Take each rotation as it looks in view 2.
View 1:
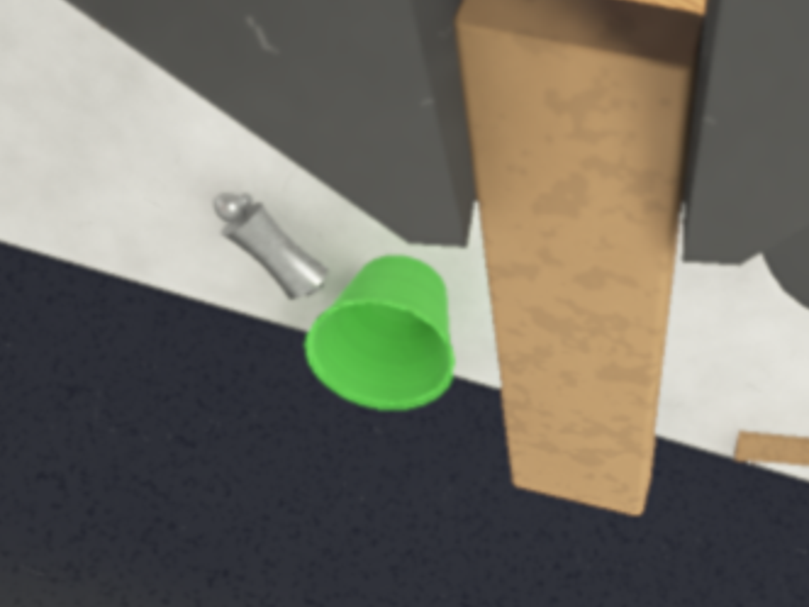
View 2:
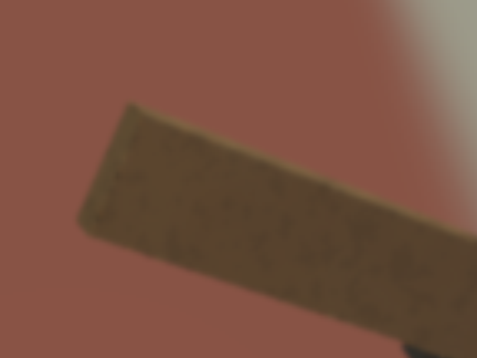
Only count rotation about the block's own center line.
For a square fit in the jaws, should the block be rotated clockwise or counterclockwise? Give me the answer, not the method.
clockwise

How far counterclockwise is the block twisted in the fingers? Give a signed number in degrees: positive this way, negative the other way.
10
